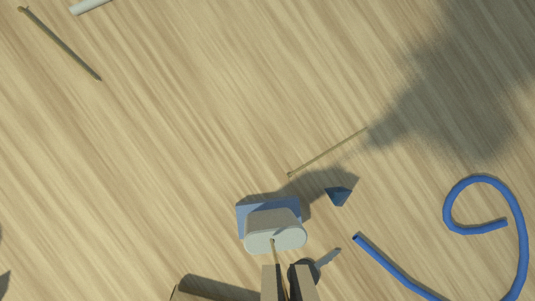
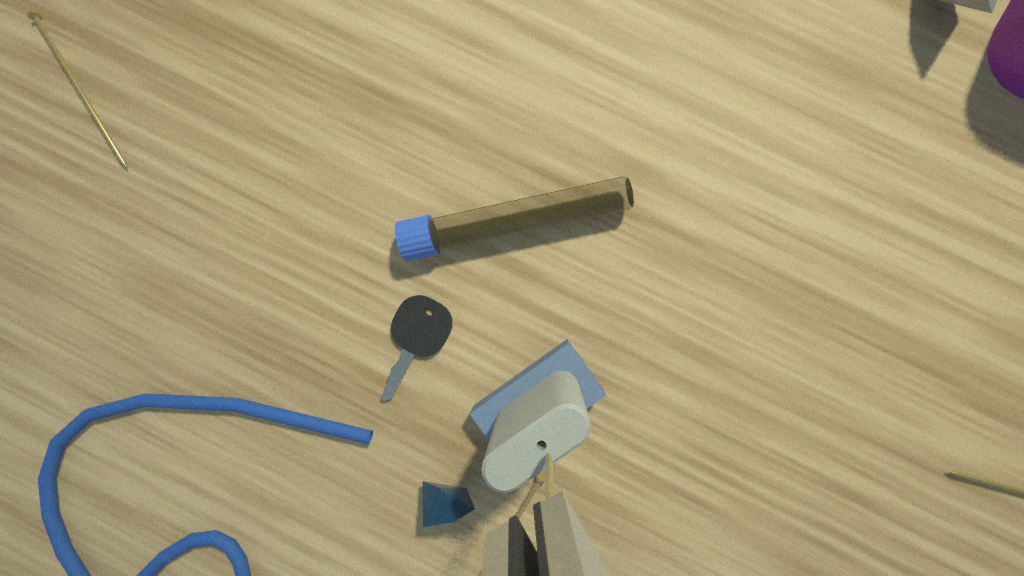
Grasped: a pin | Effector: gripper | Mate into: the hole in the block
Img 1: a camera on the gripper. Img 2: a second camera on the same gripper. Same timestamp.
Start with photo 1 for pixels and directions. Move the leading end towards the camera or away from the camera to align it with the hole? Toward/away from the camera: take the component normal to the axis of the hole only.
away
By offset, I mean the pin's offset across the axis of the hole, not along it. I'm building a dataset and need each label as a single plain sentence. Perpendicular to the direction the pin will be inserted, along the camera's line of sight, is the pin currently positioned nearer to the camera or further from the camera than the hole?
It is positioned nearer to the camera.
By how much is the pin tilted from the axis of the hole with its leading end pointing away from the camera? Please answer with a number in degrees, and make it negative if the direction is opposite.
0
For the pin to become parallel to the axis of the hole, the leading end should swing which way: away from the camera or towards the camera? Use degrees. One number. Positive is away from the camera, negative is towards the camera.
0
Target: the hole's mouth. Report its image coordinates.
(272, 241)
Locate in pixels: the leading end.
(270, 238)
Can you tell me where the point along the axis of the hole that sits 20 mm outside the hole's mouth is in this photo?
(276, 255)
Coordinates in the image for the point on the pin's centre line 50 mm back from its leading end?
(282, 285)
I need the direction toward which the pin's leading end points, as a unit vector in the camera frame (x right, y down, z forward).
[-0.07, 0.00, 1.00]
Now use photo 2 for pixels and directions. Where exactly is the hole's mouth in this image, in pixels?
(541, 445)
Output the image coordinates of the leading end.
(548, 452)
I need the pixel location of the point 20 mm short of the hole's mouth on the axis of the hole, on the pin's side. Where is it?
(541, 474)
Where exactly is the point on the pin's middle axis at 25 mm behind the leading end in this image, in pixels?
(550, 492)
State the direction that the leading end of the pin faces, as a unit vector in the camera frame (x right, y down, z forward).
[0.06, -0.04, 1.00]
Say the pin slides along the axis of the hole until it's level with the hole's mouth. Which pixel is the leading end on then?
(548, 450)
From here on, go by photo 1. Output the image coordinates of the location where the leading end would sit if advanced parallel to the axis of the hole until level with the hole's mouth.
(270, 237)
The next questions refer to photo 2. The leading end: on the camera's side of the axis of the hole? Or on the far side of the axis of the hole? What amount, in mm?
far side, 2 mm
